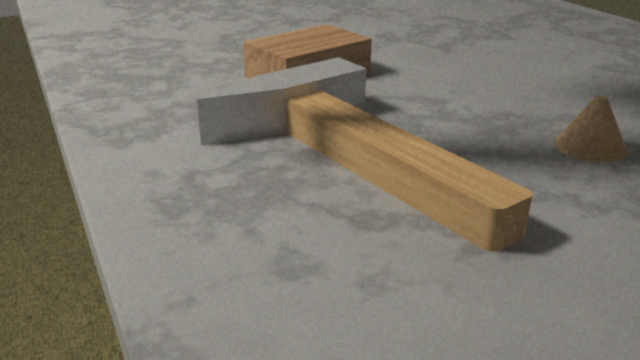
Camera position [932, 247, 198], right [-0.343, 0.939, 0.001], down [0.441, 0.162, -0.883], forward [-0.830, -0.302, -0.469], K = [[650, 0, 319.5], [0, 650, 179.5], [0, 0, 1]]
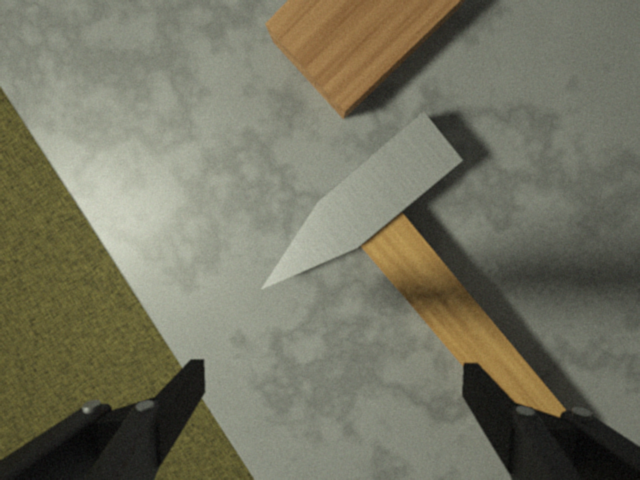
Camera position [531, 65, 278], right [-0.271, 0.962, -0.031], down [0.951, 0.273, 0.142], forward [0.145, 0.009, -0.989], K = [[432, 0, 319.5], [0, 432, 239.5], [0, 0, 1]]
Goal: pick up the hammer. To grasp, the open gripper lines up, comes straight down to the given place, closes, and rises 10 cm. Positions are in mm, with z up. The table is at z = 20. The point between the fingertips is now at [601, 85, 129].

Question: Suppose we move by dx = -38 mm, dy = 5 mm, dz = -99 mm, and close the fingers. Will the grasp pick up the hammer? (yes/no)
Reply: no
